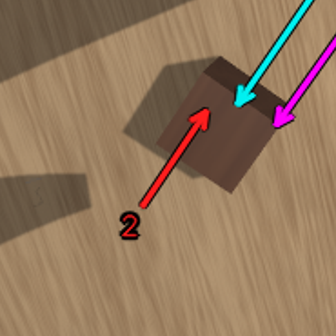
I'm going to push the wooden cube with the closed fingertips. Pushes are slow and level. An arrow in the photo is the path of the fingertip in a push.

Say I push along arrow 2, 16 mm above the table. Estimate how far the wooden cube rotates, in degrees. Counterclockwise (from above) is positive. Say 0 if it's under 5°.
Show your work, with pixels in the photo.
The push goes from (143, 205) to (206, 111).
In the photo, it goes mostly up.
The center of mass is at (225, 123).
The push's line passes left of the center of mass.
Pushing up, left of the center of mass, turns it clockwise.
Answer: -39
